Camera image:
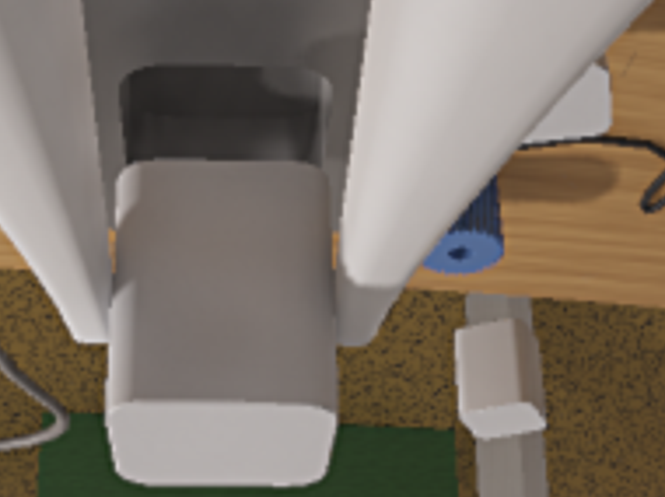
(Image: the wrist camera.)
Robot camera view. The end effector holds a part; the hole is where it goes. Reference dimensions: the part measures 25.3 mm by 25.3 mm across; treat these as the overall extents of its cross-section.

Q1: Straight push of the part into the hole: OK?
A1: Yes. It's lined up and straight, so slide it straight in.

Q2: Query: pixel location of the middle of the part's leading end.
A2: (223, 216)

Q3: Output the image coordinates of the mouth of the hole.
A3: (225, 129)

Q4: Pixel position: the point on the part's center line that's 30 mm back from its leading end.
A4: (221, 439)

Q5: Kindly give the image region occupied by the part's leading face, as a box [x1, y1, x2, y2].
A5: [115, 158, 332, 268]

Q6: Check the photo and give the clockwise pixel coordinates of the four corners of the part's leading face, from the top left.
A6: (115, 158), (332, 160), (317, 268), (128, 266)

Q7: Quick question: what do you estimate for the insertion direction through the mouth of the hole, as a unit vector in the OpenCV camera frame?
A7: [0.02, -0.94, 0.35]

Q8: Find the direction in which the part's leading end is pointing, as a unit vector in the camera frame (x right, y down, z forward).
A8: [0.01, -0.94, 0.35]

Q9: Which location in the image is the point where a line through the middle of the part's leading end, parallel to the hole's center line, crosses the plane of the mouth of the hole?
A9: (224, 128)

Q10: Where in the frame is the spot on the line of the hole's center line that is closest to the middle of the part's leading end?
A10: (224, 217)
